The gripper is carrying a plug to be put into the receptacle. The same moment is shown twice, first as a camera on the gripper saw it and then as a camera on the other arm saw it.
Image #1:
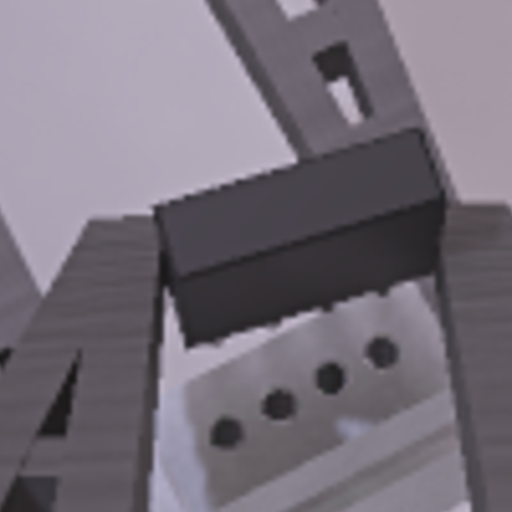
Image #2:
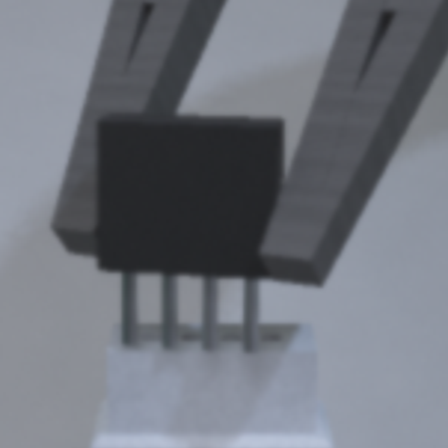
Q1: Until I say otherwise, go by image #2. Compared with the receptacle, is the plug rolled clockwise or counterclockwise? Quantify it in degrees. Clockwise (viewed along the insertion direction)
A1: 10.3° clockwise

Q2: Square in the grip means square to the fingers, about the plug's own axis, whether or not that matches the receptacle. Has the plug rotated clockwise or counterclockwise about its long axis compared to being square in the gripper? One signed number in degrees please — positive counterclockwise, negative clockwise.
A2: 15.5

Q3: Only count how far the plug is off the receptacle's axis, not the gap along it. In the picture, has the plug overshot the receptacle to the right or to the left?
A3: It has overshot to the left.

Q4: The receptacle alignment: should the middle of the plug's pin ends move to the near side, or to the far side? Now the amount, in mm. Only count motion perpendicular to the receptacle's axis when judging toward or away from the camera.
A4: 4.4 mm to the far side

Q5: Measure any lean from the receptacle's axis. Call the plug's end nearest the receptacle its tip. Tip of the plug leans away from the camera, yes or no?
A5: No

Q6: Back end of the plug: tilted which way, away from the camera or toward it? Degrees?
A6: Away from the camera, 3.2°

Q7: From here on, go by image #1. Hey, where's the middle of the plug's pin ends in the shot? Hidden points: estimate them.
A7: (299, 310)

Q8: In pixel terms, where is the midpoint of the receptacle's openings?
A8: (305, 391)

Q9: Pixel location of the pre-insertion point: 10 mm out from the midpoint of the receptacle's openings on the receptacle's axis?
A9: (303, 334)

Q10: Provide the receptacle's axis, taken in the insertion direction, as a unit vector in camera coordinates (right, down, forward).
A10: [0.01, 0.51, 0.86]

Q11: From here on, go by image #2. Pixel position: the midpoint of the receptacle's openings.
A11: (212, 337)

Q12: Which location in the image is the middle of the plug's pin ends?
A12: (189, 347)

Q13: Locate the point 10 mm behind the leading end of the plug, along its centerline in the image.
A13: (190, 232)

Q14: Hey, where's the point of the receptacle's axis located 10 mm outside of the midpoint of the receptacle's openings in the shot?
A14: (212, 228)

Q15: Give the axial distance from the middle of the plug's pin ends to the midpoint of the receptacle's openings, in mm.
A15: 0.6

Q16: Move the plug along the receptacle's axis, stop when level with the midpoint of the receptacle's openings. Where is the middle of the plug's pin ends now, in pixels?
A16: (189, 354)

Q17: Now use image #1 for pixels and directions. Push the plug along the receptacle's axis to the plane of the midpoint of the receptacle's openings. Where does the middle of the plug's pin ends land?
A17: (299, 314)

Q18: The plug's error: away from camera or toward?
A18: Away from the camera.

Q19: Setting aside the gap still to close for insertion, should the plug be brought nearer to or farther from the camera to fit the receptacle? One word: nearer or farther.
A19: nearer
